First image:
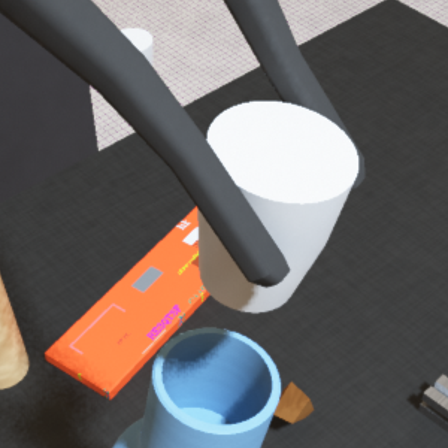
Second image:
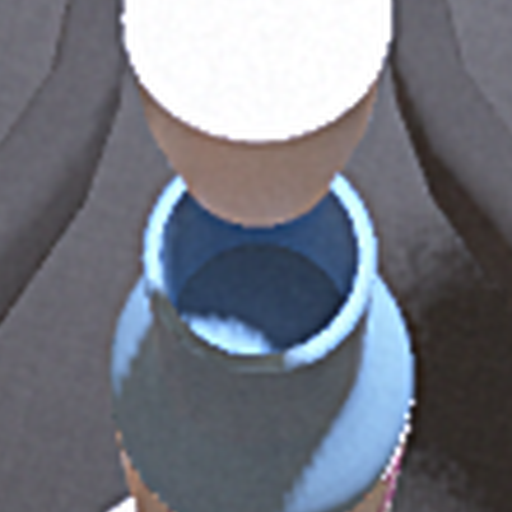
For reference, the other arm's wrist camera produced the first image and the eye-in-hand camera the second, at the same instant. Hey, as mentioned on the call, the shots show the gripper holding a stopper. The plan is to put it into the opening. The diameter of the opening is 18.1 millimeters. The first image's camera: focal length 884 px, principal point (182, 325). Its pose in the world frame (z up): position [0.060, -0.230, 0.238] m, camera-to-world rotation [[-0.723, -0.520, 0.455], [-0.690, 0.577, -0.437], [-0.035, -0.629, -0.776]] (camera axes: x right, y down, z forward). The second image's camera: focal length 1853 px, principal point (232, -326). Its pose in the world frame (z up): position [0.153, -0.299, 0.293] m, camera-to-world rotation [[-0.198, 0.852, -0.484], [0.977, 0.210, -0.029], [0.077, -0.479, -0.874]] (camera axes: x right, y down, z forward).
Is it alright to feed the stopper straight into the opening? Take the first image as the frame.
Yes. It's lined up and straight, so slide it straight in.

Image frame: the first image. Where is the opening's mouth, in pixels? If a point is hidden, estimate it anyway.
(217, 377)

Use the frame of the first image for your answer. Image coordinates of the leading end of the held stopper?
(247, 275)

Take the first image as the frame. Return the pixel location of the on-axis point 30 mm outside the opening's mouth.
(254, 248)

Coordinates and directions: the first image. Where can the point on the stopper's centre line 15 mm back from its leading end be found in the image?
(269, 195)

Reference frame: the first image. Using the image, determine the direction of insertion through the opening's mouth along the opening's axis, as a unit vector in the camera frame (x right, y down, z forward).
[-0.14, 0.62, 0.77]

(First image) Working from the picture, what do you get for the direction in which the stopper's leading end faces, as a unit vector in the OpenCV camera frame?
[-0.14, 0.62, 0.77]

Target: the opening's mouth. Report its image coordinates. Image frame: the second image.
(259, 252)

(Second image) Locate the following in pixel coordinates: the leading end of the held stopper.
(258, 142)

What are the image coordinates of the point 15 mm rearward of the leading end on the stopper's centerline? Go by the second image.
(257, 60)

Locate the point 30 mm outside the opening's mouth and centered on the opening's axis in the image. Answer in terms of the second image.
(257, 114)

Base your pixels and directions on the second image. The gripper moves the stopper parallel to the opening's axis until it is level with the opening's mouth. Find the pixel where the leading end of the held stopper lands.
(259, 252)

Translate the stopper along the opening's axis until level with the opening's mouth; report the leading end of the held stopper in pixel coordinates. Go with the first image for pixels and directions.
(217, 377)
